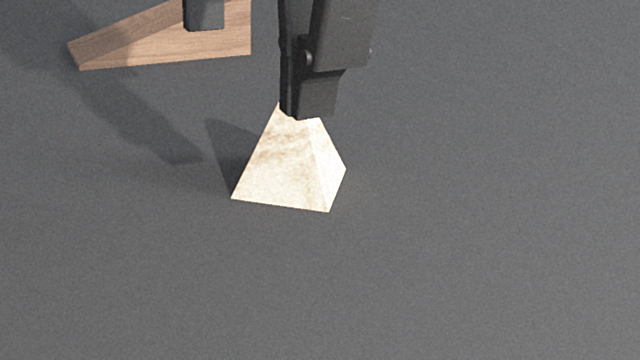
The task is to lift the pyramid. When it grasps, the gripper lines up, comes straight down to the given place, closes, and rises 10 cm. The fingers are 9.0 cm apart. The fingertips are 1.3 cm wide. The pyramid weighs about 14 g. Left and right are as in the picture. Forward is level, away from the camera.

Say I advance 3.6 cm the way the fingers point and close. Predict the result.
It slips out as the fingers close.
